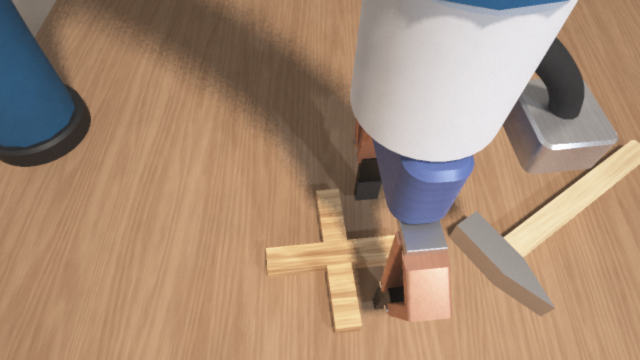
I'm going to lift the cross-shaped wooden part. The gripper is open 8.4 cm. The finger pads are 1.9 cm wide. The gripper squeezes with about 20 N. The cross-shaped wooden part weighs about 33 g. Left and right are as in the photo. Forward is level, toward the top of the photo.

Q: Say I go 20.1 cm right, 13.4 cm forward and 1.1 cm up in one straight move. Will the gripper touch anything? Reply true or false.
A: true
